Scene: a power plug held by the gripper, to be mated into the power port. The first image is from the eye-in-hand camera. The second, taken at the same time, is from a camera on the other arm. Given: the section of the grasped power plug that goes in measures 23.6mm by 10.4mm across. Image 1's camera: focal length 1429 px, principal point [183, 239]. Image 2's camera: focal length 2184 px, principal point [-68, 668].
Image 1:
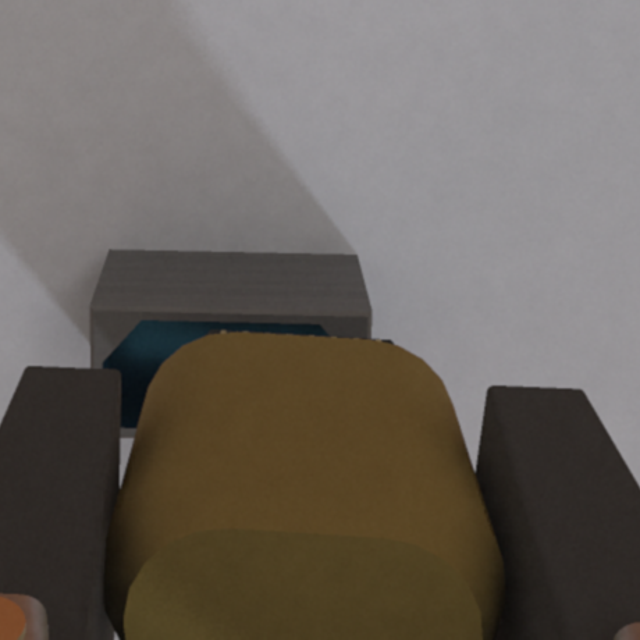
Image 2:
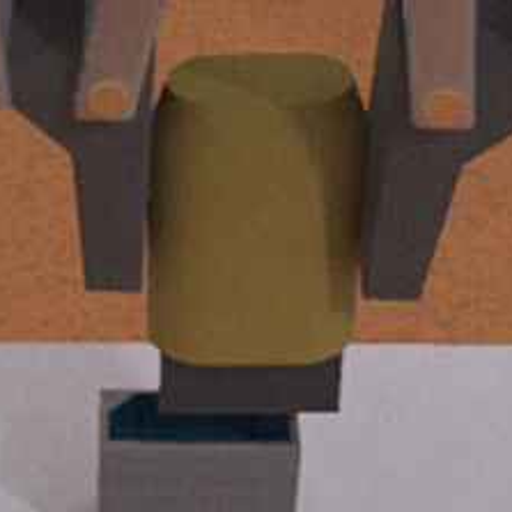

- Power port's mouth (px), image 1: [229, 377]
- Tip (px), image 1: [297, 387]
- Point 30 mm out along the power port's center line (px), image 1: [223, 519]
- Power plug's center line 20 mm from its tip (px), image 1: [299, 472]
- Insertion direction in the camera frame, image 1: [0.04, -0.27, 0.96]
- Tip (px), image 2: [247, 392]
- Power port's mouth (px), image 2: [198, 417]
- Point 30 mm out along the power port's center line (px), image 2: [209, 223]
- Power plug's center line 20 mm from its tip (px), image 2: [252, 261]
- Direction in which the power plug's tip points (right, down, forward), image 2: [0.06, 0.75, 0.66]
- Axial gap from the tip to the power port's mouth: 3.7 mm
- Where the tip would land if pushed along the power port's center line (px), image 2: [246, 414]
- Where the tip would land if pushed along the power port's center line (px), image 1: [296, 372]

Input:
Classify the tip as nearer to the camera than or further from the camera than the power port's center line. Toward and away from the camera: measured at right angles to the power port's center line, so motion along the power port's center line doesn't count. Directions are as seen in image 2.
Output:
Further

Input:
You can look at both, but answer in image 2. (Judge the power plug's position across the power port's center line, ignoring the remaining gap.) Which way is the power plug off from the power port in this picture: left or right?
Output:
right

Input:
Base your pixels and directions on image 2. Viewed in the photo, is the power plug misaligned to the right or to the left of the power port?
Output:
Right

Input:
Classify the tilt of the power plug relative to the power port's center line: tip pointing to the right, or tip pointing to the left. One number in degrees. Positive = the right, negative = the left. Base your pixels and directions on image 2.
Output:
2

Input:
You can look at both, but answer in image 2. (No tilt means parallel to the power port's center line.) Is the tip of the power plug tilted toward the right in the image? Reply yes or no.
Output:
yes

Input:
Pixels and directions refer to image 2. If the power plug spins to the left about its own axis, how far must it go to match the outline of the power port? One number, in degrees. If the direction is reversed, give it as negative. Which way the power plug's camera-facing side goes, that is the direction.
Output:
-1

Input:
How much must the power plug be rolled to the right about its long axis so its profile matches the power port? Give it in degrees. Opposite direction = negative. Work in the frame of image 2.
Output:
1

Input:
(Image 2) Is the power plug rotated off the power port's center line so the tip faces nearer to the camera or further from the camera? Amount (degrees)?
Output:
2 deg nearer

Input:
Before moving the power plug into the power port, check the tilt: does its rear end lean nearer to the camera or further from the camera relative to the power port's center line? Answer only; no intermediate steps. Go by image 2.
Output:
Further
